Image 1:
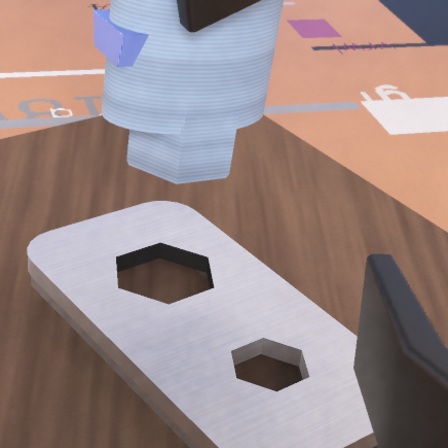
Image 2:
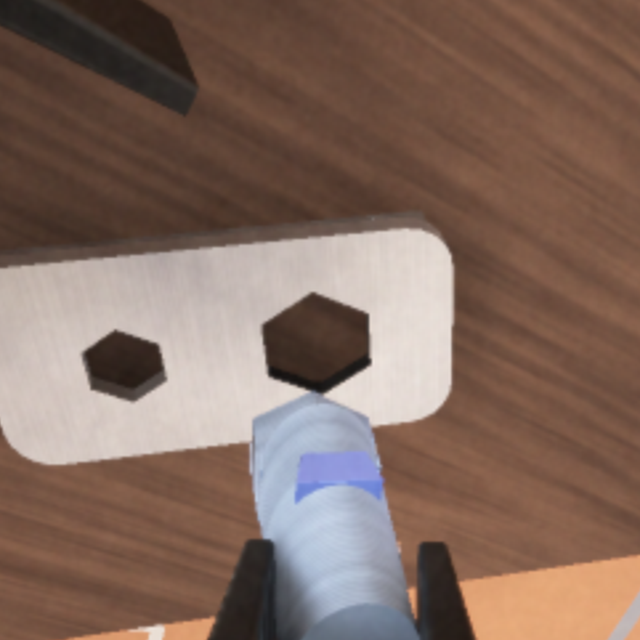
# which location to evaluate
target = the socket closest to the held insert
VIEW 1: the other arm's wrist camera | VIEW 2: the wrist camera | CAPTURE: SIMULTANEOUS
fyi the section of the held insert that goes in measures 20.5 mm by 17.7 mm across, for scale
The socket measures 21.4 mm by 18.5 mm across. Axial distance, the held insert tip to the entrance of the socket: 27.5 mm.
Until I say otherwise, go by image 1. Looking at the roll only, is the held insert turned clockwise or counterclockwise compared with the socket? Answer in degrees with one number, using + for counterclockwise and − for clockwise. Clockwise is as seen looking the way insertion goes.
-8

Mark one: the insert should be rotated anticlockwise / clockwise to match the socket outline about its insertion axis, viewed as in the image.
anticlockwise

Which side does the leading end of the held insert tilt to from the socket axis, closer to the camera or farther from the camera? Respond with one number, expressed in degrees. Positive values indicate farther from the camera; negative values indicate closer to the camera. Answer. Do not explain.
-3

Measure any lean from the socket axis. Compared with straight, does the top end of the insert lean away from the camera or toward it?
away

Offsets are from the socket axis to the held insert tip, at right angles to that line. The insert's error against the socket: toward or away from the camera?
Toward

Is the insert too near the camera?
Yes

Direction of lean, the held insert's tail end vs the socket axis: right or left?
right

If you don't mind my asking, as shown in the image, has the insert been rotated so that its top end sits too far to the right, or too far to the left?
Its top end sits 3° too far to the right.

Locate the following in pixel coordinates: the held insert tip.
(178, 159)

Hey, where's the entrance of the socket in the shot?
(164, 272)

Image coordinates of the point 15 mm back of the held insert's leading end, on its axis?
(189, 78)

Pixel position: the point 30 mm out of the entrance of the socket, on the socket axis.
(172, 133)

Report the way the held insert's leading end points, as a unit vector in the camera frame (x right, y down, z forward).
[-0.15, 0.83, 0.54]

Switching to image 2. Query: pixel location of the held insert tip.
(308, 439)

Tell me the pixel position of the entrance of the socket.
(317, 345)

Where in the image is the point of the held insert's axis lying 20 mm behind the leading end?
(326, 533)

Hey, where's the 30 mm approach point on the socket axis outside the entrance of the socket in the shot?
(341, 455)

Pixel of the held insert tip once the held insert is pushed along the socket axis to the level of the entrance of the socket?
(289, 339)

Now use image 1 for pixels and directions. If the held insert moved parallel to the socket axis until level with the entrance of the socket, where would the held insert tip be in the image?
(170, 287)
